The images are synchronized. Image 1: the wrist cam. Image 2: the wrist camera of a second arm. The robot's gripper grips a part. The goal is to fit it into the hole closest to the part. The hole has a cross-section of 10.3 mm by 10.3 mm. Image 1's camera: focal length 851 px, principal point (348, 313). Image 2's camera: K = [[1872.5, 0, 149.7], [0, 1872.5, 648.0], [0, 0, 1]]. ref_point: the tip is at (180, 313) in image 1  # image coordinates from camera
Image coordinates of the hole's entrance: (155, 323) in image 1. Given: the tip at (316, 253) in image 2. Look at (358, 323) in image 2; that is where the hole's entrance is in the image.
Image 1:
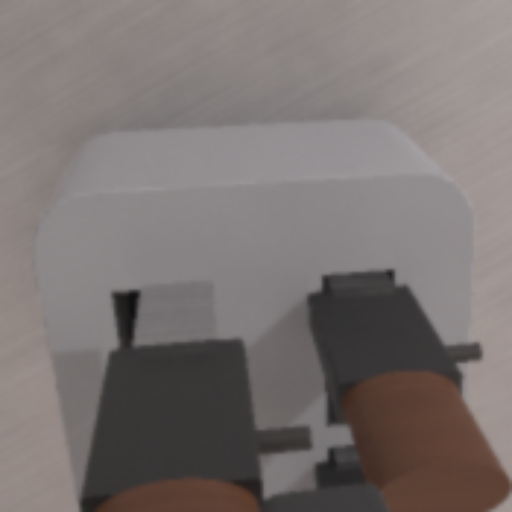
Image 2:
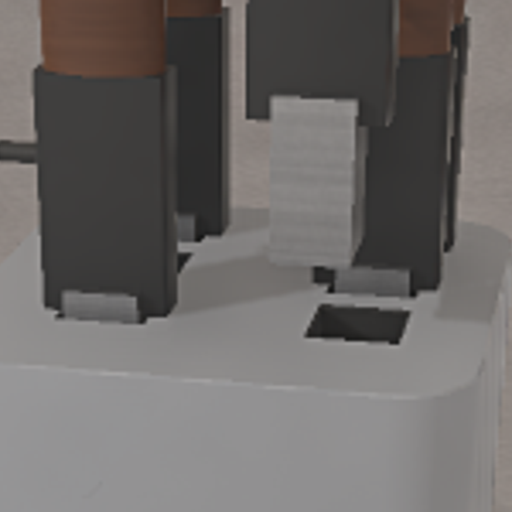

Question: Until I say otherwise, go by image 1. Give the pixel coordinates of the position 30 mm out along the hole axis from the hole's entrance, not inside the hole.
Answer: (145, 433)

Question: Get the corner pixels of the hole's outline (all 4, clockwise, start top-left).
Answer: (114, 294), (187, 288), (194, 352), (123, 358)

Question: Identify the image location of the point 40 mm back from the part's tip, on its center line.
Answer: (175, 492)

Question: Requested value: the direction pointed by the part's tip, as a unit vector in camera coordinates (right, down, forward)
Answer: [-0.17, -0.40, 0.90]

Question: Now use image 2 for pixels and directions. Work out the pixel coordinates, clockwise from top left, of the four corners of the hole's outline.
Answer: (322, 305), (408, 311), (396, 343), (307, 336)

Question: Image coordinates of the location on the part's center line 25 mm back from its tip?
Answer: (322, 24)

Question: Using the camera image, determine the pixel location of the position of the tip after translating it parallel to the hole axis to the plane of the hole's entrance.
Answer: (313, 339)

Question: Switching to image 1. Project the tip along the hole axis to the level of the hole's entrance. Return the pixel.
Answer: (181, 284)

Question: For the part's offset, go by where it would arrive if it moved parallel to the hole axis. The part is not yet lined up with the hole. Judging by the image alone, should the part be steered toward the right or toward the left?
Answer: Toward the left

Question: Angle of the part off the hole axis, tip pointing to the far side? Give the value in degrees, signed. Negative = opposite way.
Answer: 0

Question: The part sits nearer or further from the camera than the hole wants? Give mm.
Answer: Nearer, 6.5 mm.
